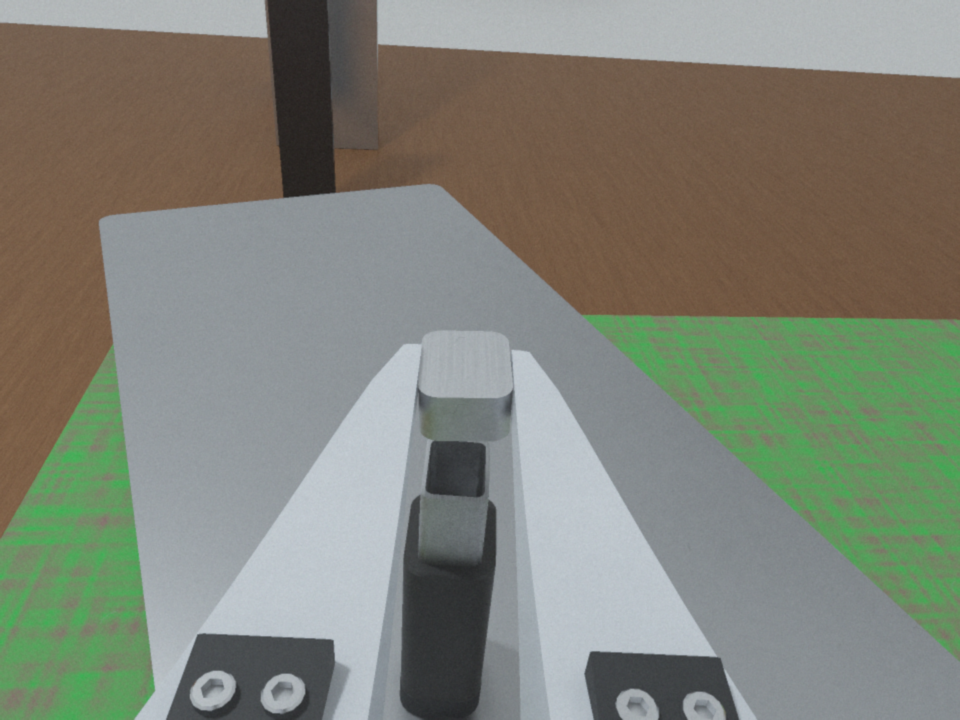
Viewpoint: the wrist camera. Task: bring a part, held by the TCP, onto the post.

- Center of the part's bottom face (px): (464, 405)
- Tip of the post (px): (456, 467)
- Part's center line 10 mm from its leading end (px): (465, 371)
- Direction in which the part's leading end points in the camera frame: [-0.03, 0.83, 0.56]
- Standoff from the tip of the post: 18 mm
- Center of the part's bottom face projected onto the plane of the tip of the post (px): (460, 460)
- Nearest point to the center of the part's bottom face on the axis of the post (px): (460, 411)
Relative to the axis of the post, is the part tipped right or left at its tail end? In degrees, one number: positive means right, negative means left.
-2
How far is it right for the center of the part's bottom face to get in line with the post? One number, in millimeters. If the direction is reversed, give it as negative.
-1
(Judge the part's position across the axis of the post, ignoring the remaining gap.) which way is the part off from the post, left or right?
right
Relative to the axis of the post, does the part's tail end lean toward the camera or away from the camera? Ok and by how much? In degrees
0 deg
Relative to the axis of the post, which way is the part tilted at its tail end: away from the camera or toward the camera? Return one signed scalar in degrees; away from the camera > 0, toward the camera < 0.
0
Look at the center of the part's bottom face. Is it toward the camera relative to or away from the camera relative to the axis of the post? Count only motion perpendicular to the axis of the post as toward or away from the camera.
Away
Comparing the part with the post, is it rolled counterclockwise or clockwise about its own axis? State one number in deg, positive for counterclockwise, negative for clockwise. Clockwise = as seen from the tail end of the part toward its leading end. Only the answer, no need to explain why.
3
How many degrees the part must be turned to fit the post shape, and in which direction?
3° clockwise
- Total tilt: 2 deg
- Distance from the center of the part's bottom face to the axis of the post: 3 mm
